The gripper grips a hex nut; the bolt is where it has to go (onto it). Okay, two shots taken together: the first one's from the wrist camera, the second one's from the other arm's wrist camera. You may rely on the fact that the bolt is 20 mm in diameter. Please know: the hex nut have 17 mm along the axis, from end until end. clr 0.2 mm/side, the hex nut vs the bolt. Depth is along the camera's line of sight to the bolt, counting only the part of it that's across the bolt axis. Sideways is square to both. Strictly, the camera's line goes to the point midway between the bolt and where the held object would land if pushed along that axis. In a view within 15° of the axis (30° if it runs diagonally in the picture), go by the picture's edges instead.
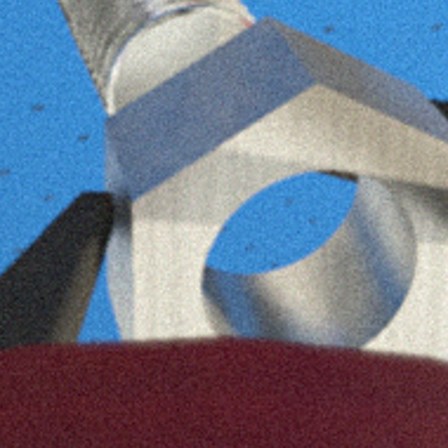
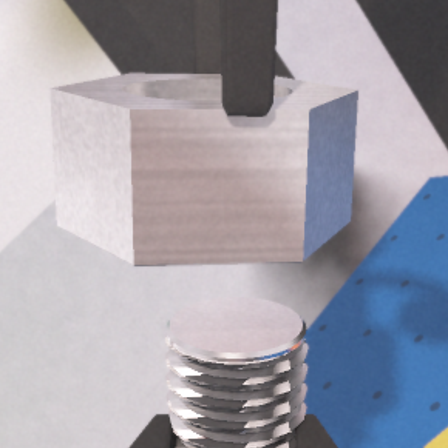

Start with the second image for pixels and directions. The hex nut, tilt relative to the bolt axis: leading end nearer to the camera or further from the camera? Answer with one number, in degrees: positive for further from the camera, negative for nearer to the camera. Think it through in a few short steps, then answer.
If it were straight, the hex nut would be seen about 72° from end-on
It's seen about 74° from end-on
Its rear end leans 74 - 72 = 2° further from the camera, so its leading end points nearer to the camera
So: -2
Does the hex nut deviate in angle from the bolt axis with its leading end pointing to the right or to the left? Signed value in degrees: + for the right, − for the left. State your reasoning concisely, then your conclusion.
Leading end at (207, 225)
10 mm back along its center line: (207, 146)
If it were straight, that would be at (206, 147)
The difference has a component of 1.5 px to the right
At about 8.21 px/mm, that's 1.5 / 8.21 = 0.2 mm
Its rear end leans asin(0.2 / 10) = 1° that way, so its leading end points to the left
So: -1
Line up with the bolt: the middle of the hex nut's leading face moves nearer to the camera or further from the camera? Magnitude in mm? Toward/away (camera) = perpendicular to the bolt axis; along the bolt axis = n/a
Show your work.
The second image: leading end at (207, 225), bolt at (236, 323)
The first image: leading end at (263, 185), bolt at (195, 90)
Let g be the gap along the axis, d the offset away from the second image's camera, and s the offset to the right in the second image
s ≈ -3.7 mm
In the second image it looks 12.3 mm out along the axis: 0.91 g + 0.42 d + 0.01 s = 12.3
In the first image it looks 1.0 mm across the axis (right is positive): -0.84 d + 0.55 s = 1.0
Solving: g = 15.2 mm, d = -3.6 mm
So: Further, 3.6 mm
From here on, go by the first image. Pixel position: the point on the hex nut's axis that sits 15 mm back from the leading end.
(305, 261)
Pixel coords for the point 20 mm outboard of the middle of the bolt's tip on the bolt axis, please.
(246, 176)
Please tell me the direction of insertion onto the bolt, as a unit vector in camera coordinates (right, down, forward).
[-0.34, -0.32, 0.89]
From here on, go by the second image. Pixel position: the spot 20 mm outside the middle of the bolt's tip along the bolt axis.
(236, 181)
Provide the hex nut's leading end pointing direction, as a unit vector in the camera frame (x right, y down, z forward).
[-0.02, 0.95, 0.32]
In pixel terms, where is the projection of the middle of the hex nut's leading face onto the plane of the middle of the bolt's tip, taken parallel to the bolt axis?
(208, 334)
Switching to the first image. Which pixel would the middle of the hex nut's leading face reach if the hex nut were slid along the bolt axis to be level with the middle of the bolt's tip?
(223, 119)
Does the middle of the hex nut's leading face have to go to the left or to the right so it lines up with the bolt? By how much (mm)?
Left, 1.0 mm
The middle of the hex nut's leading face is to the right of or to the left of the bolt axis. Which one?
Right
